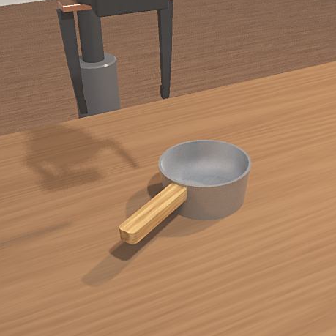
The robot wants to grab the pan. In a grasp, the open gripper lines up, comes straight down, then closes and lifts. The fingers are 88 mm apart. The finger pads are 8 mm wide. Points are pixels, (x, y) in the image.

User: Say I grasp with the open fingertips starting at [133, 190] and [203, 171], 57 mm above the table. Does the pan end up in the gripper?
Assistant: No.
